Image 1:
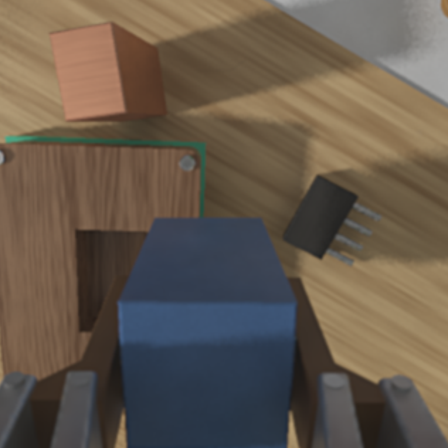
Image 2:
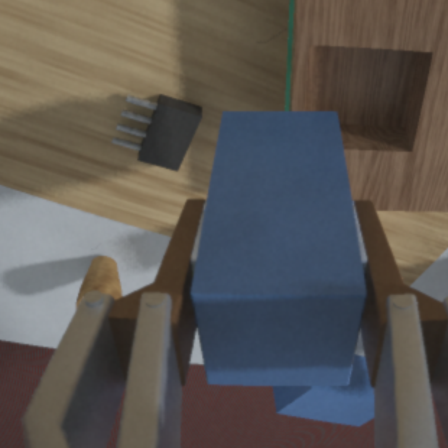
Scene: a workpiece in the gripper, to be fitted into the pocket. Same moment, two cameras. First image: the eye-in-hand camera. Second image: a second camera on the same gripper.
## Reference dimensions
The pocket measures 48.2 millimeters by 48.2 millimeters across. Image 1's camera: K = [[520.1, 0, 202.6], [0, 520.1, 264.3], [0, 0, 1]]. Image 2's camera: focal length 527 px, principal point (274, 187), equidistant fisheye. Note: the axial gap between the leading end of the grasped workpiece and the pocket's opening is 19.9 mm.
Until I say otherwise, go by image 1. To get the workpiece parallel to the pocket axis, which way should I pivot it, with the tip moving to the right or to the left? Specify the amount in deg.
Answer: 0.7 degrees right
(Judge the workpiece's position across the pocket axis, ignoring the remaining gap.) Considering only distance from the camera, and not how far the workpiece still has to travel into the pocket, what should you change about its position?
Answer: Move it farther from the camera
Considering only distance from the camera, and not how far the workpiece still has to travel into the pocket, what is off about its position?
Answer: It is too close to the camera
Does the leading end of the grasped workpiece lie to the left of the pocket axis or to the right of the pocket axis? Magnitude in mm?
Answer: 29.6 mm right
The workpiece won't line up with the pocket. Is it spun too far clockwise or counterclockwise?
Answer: It's spun 1.5° too far counterclockwise.
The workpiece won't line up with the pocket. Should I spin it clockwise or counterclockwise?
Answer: Spin it 1.5° clockwise.
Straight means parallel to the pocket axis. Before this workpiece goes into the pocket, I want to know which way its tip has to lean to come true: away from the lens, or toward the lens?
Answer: Away from the lens
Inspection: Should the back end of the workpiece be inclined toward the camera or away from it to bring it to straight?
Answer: The back end should be inclined 2.6° toward the camera.
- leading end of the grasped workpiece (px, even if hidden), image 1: (207, 267)
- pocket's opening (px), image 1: (131, 283)
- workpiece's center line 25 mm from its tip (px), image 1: (207, 290)
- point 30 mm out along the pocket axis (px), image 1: (120, 307)
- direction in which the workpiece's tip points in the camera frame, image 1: [0.01, -0.31, 0.95]
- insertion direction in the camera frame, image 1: [0.01, -0.27, 0.96]
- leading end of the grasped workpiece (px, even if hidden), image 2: (279, 157)
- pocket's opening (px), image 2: (365, 101)
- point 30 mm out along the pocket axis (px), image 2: (375, 145)
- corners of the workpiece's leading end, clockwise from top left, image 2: (224, 111), (335, 112), (328, 198), (230, 197)
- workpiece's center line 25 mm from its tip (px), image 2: (279, 198)
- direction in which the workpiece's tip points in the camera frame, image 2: [0.01, -0.61, 0.79]
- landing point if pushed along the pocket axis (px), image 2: (279, 128)
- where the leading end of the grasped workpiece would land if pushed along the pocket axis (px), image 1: (207, 255)
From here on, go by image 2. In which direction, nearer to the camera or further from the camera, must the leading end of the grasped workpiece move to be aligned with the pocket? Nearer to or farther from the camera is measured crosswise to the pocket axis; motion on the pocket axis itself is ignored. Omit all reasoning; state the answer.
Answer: nearer
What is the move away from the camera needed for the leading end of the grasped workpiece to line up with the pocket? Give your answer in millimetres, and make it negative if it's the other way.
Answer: -8.2
